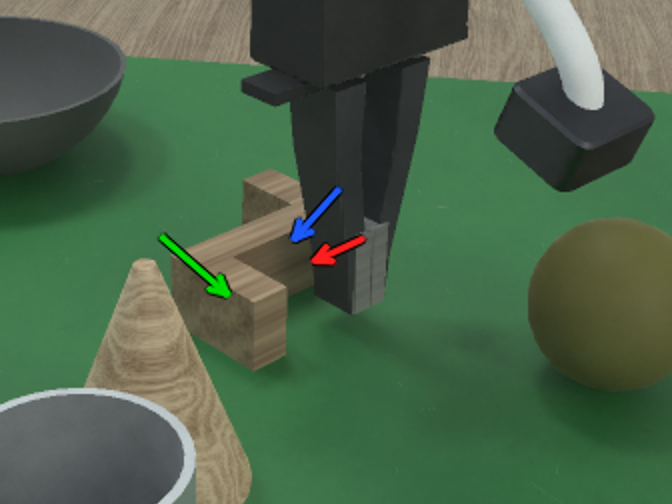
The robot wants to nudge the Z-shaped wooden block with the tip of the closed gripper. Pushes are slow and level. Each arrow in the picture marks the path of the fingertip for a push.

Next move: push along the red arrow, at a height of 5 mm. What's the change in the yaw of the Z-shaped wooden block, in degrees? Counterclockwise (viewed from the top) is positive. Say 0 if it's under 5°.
0

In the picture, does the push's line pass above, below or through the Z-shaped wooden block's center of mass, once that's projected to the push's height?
Through it

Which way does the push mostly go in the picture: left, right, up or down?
left
